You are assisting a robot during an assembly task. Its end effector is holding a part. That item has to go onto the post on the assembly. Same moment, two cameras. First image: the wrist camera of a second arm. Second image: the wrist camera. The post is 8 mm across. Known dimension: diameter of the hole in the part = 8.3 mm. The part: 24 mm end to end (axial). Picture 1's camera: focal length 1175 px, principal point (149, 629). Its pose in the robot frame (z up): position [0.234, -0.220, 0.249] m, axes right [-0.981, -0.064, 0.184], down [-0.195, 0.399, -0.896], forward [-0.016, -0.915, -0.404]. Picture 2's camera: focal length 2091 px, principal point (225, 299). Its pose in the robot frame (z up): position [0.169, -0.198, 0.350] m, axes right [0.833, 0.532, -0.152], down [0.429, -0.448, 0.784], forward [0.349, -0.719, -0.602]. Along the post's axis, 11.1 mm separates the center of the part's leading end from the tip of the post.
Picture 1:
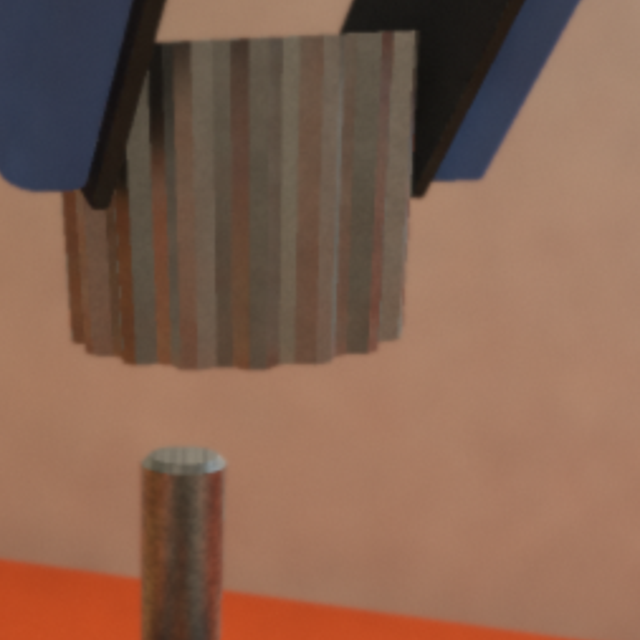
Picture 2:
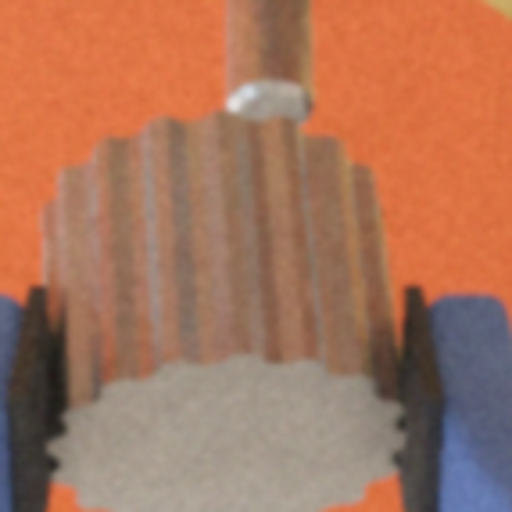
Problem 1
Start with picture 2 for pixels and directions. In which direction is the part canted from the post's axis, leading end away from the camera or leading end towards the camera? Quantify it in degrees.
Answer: Away, 1 deg

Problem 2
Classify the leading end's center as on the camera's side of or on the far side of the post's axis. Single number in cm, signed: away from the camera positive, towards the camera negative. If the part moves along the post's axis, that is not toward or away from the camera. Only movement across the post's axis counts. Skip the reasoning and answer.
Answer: 0.02

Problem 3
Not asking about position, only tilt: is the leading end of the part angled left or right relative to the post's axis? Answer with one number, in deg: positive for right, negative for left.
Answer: -4
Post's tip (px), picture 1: (183, 454)
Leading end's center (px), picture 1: (235, 329)
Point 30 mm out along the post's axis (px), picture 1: (189, 104)
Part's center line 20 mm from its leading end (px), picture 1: (234, 91)
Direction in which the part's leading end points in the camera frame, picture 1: [0.04, 0.89, 0.45]
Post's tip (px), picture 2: (271, 114)
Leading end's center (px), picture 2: (212, 216)
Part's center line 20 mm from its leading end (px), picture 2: (226, 410)
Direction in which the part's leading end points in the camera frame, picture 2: [-0.06, -0.83, 0.55]
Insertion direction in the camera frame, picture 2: [0.00, -0.85, 0.53]
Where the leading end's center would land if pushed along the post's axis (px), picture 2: (212, 116)
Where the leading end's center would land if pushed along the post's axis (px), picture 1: (231, 447)
